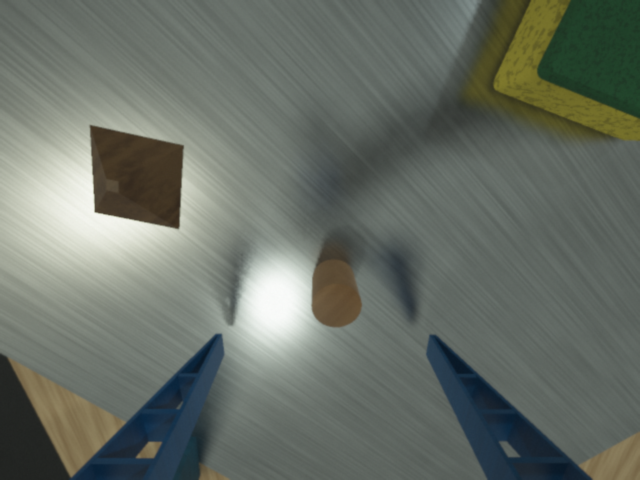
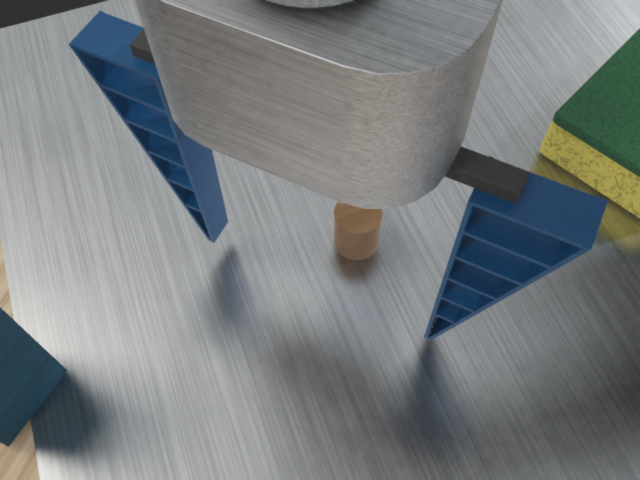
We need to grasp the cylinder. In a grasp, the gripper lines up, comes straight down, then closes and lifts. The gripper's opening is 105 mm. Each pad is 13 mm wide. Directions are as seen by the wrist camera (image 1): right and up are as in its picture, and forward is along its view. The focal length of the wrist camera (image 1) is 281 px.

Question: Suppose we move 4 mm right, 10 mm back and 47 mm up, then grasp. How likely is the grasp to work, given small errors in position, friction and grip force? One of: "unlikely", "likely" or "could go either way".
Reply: unlikely
